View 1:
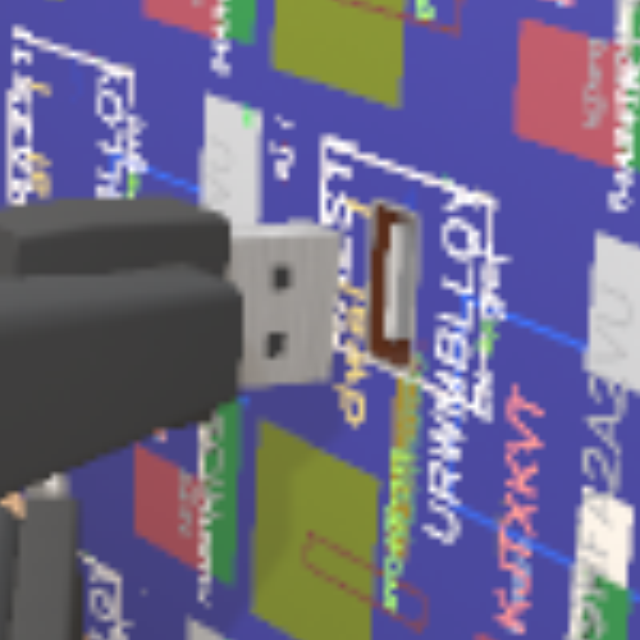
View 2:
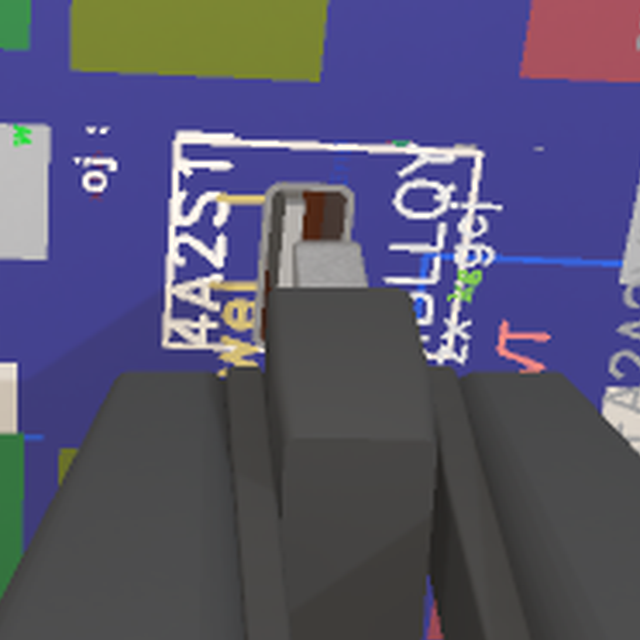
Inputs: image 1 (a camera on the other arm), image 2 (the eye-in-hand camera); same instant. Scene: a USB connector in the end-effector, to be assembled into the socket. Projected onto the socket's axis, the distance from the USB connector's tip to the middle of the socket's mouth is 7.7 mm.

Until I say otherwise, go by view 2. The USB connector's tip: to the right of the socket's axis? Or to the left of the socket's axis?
Right
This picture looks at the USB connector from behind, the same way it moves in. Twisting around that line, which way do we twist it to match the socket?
Clockwise.
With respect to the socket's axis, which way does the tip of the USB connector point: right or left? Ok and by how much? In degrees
Right, 1°
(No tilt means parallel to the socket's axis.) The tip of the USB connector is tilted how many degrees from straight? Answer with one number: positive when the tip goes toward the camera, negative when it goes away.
-5°
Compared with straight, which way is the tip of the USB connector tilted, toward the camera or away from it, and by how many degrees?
Away from the camera, 5°
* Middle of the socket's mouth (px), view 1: (391, 287)
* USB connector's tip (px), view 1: (321, 300)
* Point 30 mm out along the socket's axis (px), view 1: (76, 345)
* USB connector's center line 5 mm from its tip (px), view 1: (269, 304)
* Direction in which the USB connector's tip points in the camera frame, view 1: [0.84, -0.08, 0.54]
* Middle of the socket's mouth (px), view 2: (302, 269)
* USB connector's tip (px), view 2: (322, 320)
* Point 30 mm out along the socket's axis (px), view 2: (339, 516)
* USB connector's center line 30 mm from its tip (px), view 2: (354, 557)
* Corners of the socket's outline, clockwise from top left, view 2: (273, 188), (348, 192), (330, 345), (259, 342)
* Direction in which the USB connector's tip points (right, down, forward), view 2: [0.03, -0.43, 0.90]
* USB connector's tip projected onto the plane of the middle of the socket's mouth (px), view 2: (314, 266)
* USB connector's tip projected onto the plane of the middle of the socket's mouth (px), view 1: (398, 286)
